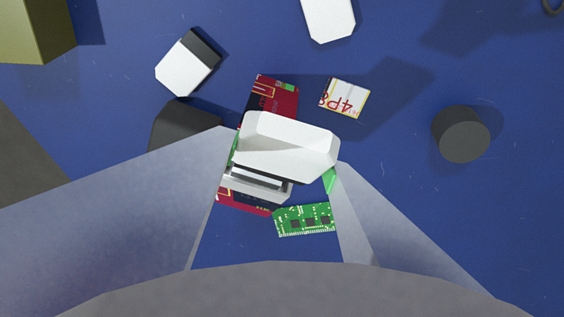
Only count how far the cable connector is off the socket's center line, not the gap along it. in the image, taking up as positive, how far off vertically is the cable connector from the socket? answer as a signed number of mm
-1 mm
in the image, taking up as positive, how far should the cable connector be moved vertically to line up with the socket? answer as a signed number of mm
+1 mm
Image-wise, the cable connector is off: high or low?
Low
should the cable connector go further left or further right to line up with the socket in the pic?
further left
